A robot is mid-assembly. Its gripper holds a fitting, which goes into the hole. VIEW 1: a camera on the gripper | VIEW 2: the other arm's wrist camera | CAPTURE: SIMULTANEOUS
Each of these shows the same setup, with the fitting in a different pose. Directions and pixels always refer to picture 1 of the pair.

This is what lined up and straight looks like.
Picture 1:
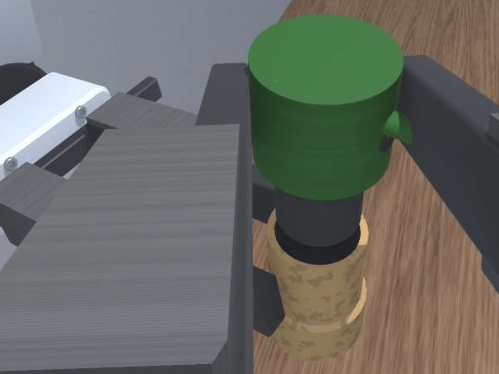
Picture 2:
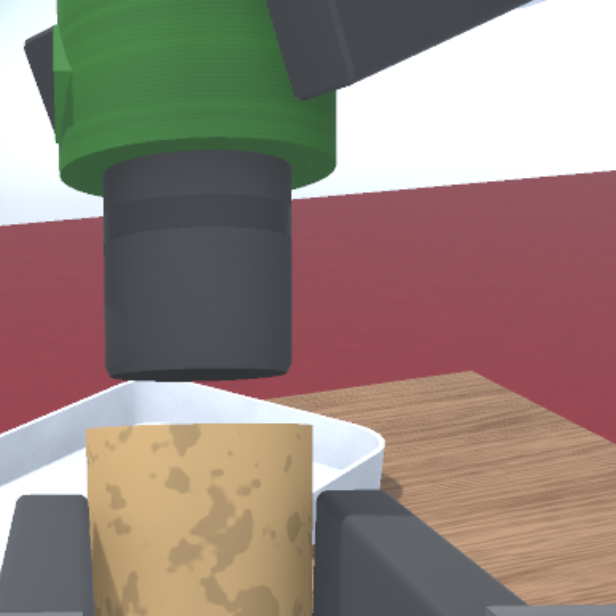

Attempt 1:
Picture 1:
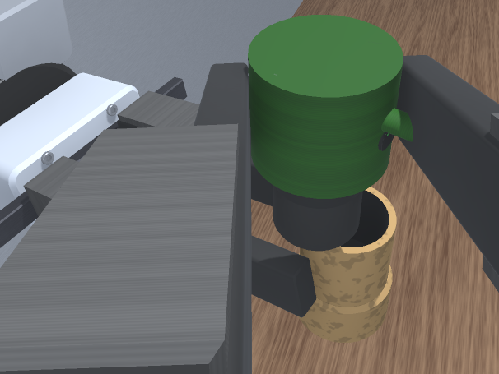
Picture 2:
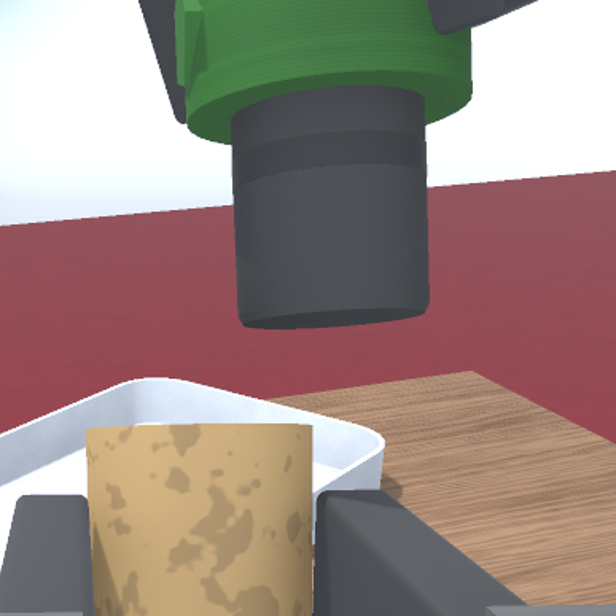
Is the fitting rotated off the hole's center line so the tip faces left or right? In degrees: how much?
0 degrees
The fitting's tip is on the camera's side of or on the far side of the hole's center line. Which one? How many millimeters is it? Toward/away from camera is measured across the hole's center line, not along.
camera's side, 13.3 mm
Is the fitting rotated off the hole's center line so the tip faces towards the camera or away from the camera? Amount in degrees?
towards, 2 degrees
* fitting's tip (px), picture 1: (315, 219)
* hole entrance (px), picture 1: (348, 215)
